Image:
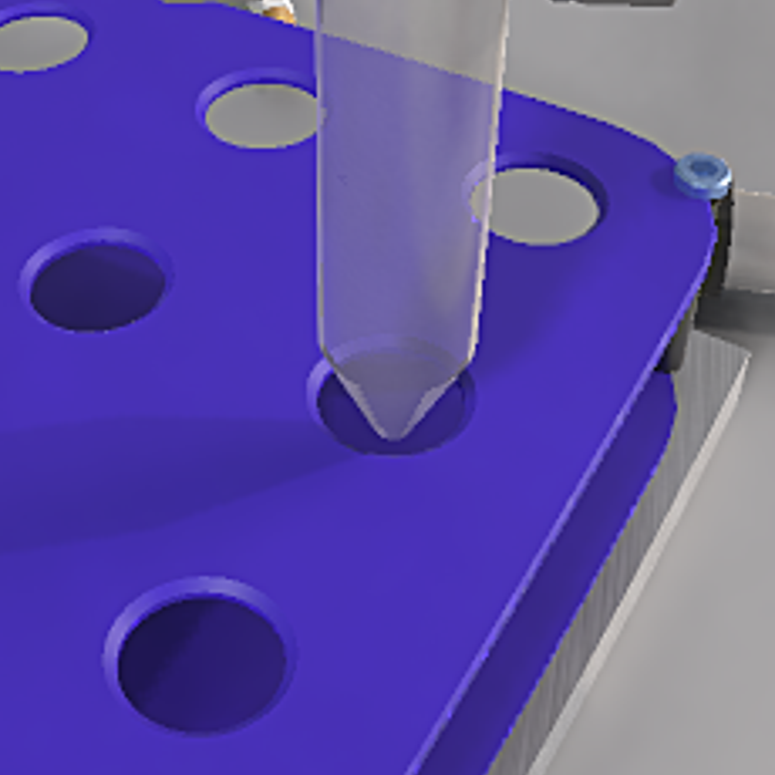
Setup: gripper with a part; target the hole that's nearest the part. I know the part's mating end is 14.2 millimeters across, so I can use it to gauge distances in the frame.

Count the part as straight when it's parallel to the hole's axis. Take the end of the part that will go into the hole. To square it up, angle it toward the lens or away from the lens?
Toward the lens

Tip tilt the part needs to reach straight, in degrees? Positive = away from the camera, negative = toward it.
-3°

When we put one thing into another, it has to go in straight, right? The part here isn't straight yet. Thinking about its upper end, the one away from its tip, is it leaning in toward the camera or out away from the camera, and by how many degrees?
In toward the camera, 3 degrees.

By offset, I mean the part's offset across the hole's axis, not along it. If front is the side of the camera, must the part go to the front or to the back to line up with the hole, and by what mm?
To the back, 5 mm.

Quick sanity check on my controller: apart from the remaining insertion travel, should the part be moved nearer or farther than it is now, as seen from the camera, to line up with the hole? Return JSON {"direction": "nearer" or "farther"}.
{"direction": "farther"}

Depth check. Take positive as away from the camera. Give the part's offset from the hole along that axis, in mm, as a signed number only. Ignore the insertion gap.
-5
